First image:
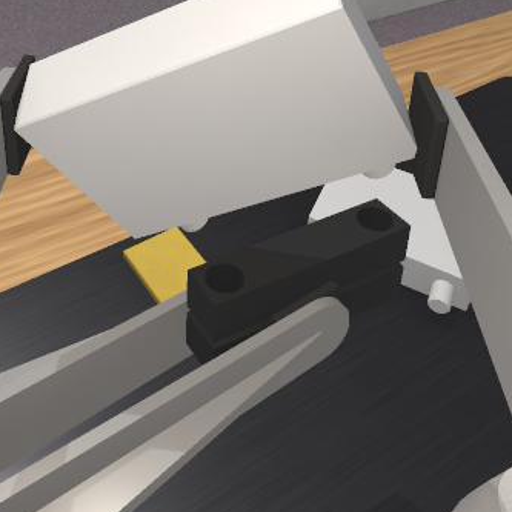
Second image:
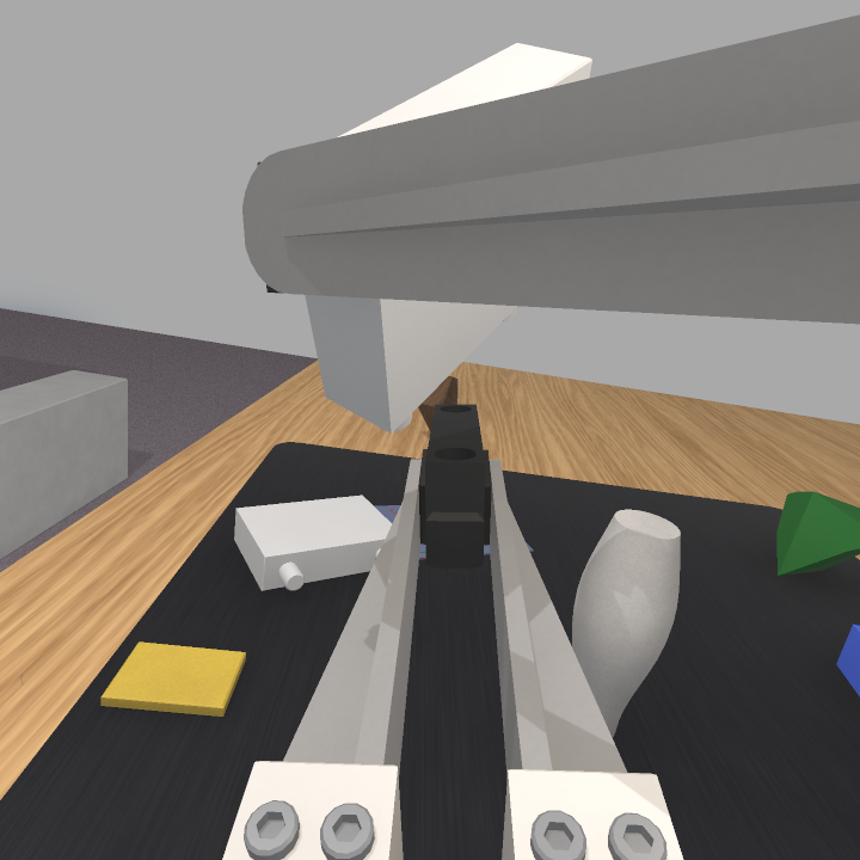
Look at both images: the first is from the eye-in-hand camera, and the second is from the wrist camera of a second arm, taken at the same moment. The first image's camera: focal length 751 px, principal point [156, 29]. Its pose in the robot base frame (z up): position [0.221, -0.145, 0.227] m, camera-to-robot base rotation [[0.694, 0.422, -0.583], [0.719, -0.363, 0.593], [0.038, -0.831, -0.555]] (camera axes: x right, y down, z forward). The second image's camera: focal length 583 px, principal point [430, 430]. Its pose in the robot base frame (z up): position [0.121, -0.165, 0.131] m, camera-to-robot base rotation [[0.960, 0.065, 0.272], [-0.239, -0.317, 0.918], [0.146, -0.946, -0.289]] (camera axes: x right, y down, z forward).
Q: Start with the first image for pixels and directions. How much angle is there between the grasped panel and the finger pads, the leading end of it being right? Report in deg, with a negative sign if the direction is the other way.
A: 27
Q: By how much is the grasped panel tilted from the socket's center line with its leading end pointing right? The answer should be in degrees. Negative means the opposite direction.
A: 24
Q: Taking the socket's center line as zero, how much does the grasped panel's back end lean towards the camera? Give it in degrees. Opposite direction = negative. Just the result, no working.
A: 25
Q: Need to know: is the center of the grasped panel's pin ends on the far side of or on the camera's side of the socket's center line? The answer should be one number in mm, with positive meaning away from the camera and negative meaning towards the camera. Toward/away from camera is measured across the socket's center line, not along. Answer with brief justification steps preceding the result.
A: The first image: leading end at [282, 191], socket at [303, 246]
The second image: leading end at [451, 361], socket at [455, 428]
Let g be the gap along the axis, d the offset away from the first image's camera, and s the offset to the right in the first image
s ≈ -5.7 mm
In the first image it looks 10.7 mm out along the axis: 0.76 g + 0.65 d + 0.01 s = 10.7
In the second image it looks -1.0 mm across the axis (right is positive): -0.76 d + 0.65 s = -1.0
Solving: g = 17.2 mm, d = -3.6 mm
=> -3.6
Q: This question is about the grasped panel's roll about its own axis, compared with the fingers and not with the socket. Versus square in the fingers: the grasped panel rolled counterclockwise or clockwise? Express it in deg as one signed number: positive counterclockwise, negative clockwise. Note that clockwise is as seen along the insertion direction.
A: 5
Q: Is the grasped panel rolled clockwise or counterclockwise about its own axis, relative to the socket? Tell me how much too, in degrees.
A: 33° clockwise
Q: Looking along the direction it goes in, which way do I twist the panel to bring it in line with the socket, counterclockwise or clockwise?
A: Twist it 33° counterclockwise.
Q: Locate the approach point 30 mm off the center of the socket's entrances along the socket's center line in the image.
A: [315, 135]
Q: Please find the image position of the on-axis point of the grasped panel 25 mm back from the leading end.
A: [233, 128]
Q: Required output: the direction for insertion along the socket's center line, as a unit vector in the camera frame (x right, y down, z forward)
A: [0.00, 0.91, 0.42]
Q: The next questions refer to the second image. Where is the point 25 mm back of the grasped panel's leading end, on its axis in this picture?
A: [454, 263]
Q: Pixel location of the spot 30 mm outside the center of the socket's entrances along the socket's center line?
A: [456, 301]
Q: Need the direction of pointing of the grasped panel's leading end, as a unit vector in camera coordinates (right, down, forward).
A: [0.00, 0.66, 0.75]
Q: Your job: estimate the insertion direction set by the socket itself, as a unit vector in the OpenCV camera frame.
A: [0.01, 0.97, 0.25]
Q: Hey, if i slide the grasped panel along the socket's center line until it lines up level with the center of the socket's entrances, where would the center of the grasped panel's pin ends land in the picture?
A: [451, 435]
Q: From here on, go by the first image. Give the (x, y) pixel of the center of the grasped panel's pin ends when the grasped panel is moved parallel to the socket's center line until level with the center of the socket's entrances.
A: [277, 253]
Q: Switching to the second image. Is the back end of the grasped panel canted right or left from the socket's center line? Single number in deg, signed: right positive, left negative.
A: 1
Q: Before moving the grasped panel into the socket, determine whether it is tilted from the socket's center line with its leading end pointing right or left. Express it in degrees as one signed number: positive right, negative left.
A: -1
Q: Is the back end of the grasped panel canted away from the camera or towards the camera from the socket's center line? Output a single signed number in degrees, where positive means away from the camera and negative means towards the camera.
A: -34
